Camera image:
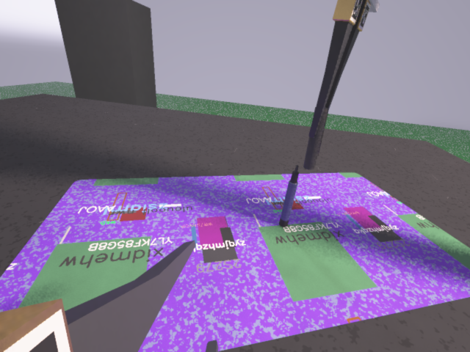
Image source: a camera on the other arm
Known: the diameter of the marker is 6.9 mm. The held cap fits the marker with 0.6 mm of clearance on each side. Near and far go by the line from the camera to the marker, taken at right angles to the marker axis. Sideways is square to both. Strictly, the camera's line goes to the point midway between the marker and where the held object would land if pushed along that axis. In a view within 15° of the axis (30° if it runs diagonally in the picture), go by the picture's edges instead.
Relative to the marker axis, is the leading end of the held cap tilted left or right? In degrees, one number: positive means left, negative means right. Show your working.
Leading end at x=308, y=167
30 mm back along its center line: x=315, y=136
If it were straight, that would be at x=317, y=136
The difference has a component of 1.7 px left
At about 1.2 px/mm, that's 1.7 / 1.2 = 1.4 mm
Its upper end leans asin(1.4 / 30) = 3° that way, so its leading end points right
Answer: -3
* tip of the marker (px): x=297, y=165
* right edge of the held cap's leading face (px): x=314, y=168
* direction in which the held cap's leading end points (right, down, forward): [-0.05, 0.90, 0.43]
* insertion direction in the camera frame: [-0.09, 0.88, 0.46]
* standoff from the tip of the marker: 1.1 mm
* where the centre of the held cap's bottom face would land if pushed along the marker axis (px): x=308, y=168
